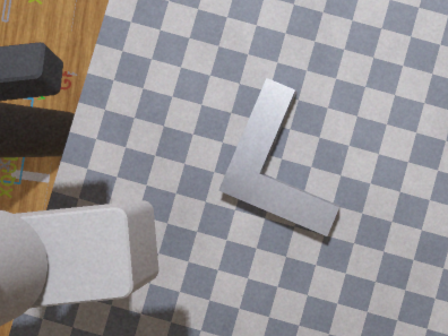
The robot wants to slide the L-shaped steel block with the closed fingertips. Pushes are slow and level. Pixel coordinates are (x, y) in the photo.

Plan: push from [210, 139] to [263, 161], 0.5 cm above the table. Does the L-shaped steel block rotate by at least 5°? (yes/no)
no
